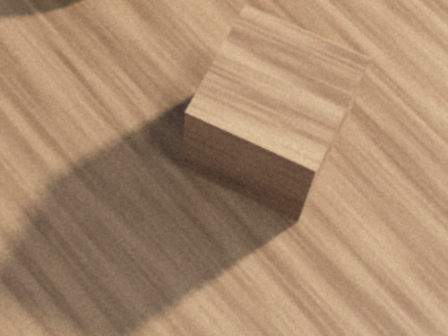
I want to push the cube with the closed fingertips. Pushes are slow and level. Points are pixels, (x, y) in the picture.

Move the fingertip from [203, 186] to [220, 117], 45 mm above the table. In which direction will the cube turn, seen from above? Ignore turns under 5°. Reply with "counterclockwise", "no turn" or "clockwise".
clockwise
